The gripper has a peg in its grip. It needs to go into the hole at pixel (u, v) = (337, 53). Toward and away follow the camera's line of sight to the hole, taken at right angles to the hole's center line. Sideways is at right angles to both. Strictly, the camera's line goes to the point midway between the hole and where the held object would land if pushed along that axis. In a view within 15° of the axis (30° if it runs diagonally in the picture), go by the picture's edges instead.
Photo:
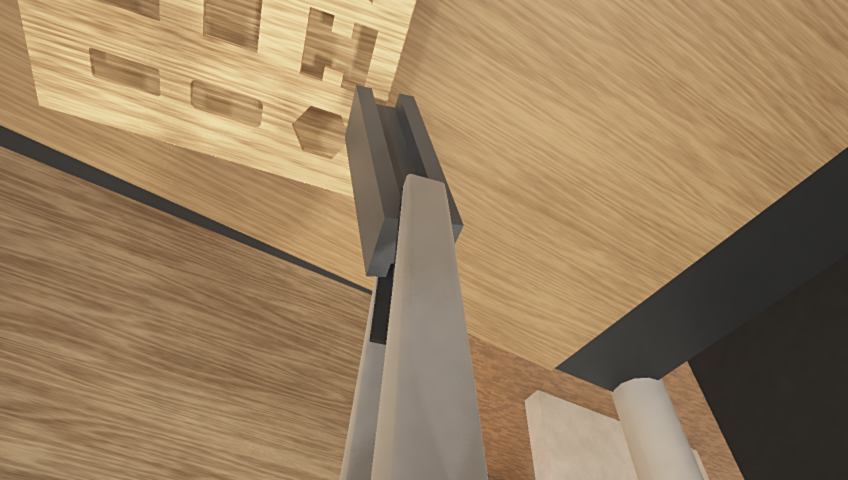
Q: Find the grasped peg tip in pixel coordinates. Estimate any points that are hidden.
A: (378, 117)
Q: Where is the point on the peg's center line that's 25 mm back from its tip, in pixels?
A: (386, 146)
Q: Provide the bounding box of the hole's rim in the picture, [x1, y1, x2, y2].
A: [300, 9, 377, 92]
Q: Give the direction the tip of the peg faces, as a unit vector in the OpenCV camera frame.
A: [-0.20, -0.69, 0.69]
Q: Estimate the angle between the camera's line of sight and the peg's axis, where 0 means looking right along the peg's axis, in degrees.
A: 30
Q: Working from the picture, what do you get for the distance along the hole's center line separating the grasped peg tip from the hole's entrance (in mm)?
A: 13.0
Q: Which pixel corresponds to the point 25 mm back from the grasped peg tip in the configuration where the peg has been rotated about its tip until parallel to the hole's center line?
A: (371, 141)
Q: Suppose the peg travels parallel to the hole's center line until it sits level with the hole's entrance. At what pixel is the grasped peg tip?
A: (381, 106)
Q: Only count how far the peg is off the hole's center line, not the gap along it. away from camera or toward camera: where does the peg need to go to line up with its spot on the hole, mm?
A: toward camera, 14.1 mm
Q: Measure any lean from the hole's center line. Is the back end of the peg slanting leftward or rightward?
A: It slants rightward.
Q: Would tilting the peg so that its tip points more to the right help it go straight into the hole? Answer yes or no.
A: yes
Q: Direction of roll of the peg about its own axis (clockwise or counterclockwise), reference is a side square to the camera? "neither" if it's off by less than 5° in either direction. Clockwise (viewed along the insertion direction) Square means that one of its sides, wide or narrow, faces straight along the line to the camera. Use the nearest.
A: clockwise
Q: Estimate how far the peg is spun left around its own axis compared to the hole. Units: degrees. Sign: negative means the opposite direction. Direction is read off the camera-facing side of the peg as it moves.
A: 1
